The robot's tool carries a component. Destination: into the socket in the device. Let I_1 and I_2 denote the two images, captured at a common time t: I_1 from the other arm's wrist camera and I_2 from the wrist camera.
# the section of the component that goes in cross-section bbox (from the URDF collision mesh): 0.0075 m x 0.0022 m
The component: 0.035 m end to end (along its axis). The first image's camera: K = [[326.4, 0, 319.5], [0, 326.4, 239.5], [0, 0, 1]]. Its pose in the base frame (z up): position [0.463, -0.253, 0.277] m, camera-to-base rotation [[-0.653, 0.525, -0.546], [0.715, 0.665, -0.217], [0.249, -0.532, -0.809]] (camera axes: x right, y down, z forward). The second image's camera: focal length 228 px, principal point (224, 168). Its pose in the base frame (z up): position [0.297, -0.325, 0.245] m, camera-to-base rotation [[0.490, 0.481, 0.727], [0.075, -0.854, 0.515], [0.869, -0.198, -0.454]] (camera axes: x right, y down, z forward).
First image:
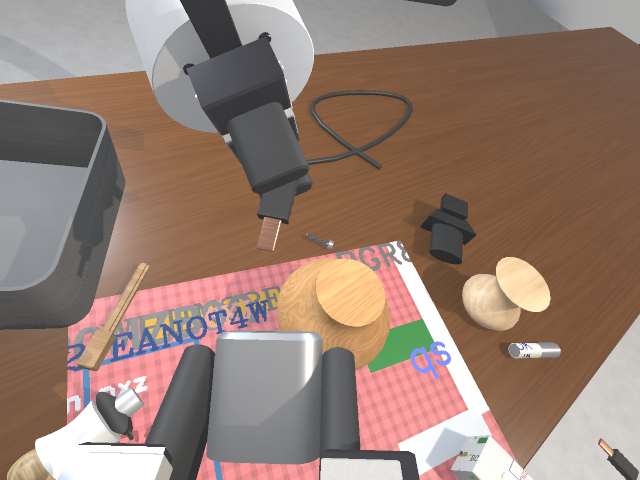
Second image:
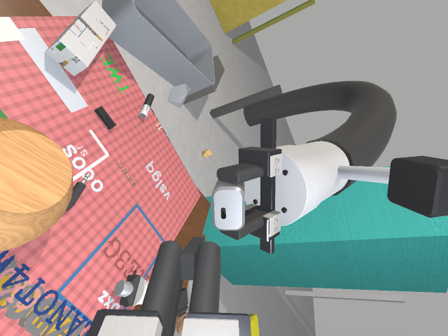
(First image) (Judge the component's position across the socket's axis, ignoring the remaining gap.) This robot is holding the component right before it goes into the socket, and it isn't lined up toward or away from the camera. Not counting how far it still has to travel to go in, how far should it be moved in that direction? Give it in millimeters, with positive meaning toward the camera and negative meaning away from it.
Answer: +9.6 mm
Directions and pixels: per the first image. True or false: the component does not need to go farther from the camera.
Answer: True
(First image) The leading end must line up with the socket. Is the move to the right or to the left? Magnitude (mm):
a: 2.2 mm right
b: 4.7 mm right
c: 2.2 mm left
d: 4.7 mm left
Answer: a
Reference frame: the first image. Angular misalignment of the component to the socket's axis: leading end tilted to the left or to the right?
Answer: left
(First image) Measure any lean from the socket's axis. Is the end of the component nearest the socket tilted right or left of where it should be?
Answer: left
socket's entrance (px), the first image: (266, 331)
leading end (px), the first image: (265, 249)
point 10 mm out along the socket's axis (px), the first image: (268, 301)
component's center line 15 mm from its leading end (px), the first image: (274, 214)
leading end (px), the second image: (203, 240)
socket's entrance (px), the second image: (223, 213)
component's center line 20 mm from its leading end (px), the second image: (195, 253)
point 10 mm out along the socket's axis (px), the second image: (222, 219)
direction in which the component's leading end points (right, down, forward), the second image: [0.12, -0.03, 0.99]
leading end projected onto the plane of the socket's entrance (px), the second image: (211, 218)
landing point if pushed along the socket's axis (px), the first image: (260, 330)
